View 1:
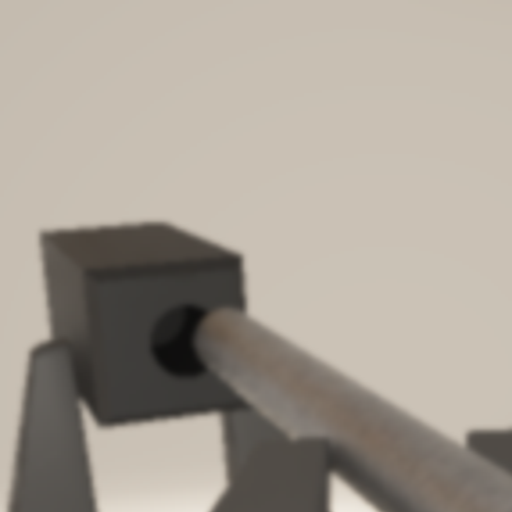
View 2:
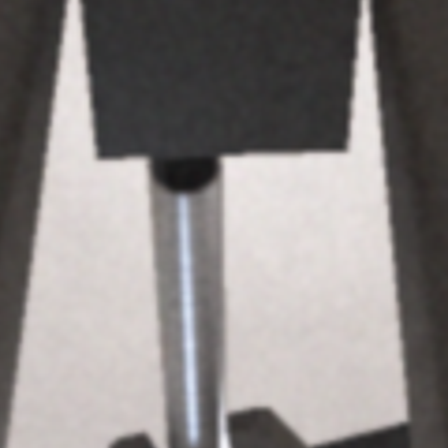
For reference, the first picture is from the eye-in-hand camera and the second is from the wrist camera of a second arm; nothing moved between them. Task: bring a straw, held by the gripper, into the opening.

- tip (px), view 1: [227, 340]
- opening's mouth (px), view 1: [187, 341]
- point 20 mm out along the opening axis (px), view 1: [216, 365]
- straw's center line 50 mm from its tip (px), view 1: [338, 421]
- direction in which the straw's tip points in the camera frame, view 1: [-0.34, -0.22, 0.92]
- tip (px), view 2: [184, 164]
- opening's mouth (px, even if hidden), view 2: [198, 71]
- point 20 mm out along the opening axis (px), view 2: [201, 188]
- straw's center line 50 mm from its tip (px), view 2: [194, 386]
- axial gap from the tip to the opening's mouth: 19.9 mm
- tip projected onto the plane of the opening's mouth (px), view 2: [180, 48]
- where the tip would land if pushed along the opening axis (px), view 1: [197, 319]
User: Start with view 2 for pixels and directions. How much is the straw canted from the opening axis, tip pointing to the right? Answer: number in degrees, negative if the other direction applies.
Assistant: 0
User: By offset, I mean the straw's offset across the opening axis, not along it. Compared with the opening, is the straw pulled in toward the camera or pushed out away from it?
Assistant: Pushed out
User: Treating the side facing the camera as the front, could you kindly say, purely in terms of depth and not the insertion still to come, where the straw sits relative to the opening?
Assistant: Behind it
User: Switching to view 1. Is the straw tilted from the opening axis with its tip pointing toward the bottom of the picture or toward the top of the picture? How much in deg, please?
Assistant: 0°
